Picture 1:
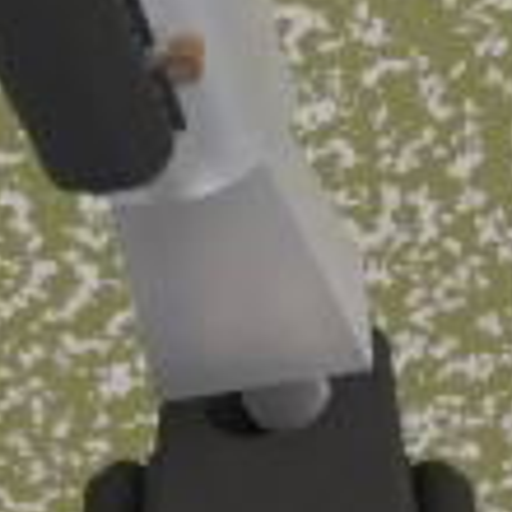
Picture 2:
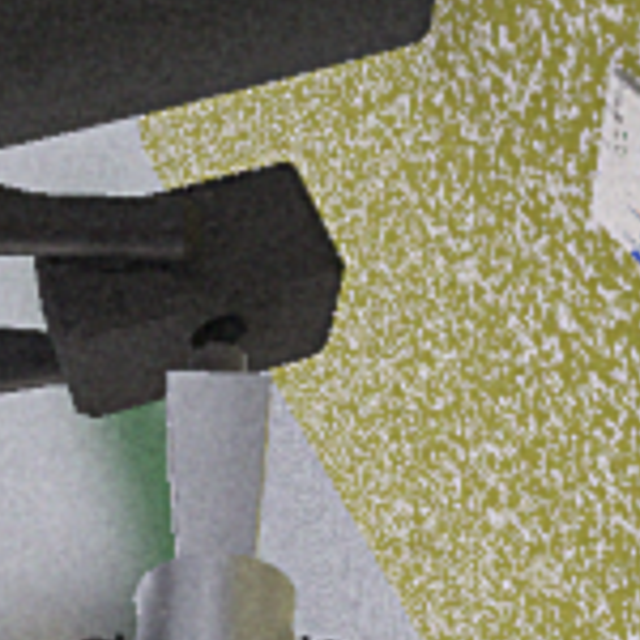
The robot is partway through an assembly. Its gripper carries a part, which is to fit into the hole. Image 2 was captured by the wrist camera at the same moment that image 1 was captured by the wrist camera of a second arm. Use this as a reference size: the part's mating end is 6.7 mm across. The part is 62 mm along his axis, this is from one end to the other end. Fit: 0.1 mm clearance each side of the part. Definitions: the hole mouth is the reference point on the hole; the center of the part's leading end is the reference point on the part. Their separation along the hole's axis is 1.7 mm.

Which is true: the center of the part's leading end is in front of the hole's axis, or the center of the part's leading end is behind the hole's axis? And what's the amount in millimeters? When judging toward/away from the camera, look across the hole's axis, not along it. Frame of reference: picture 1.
0 mm

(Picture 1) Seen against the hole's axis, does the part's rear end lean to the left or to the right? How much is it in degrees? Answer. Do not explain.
left, 13 degrees
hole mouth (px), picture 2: [218, 333]
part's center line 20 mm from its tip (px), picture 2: [217, 497]

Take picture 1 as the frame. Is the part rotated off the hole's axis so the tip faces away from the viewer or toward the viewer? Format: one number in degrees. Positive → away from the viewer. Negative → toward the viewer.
20

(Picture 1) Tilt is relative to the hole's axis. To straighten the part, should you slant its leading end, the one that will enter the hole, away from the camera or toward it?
toward
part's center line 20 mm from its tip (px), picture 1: [227, 240]
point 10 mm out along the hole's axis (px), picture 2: [249, 405]
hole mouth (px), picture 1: [248, 411]
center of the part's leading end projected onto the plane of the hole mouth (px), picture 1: [288, 414]
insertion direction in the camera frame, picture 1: [0.00, 0.90, 0.44]
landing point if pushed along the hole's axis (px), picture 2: [214, 350]
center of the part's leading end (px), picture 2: [219, 362]
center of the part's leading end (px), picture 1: [288, 397]
